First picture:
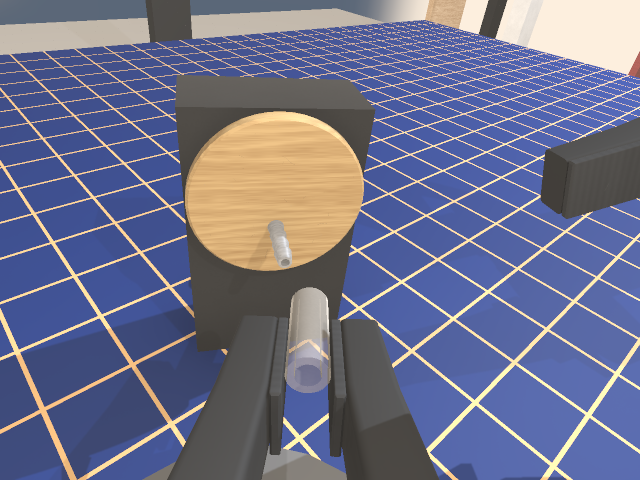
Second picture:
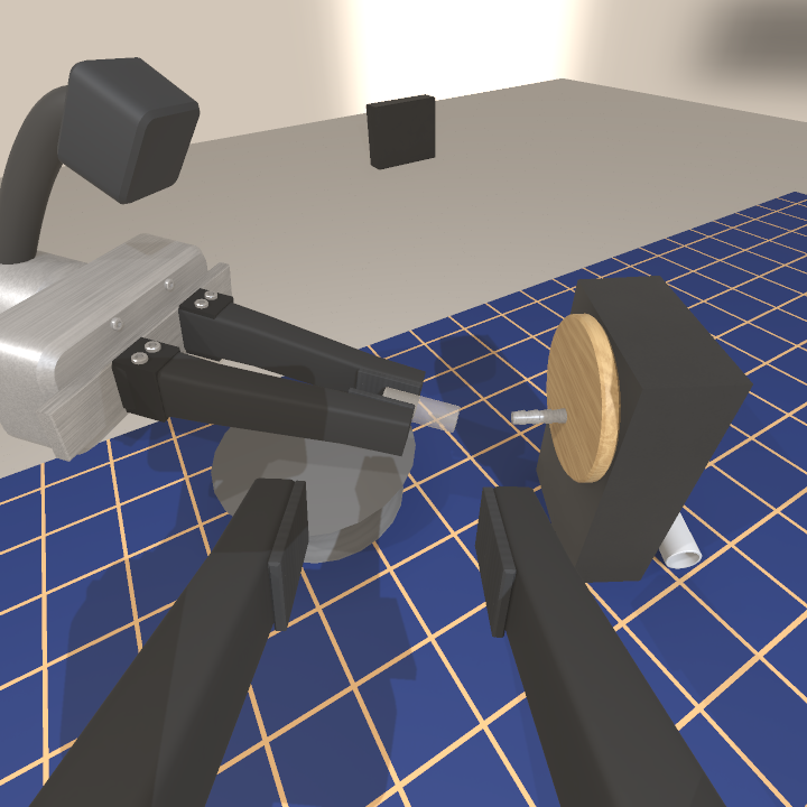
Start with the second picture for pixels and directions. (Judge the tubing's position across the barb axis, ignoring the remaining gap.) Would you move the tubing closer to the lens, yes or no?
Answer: No
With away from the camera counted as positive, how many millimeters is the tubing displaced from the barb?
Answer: -4.8 mm
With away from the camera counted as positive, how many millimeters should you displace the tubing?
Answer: 4.8 mm
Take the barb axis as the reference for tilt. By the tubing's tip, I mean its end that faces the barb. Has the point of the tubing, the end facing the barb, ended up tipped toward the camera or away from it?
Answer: Toward the camera
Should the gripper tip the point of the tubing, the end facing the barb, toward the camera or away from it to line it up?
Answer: Away from it
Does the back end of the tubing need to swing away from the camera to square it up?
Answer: No
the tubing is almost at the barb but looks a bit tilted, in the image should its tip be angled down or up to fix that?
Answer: its tip should be angled up.
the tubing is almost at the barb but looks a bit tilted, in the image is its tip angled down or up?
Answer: its tip is angled down.
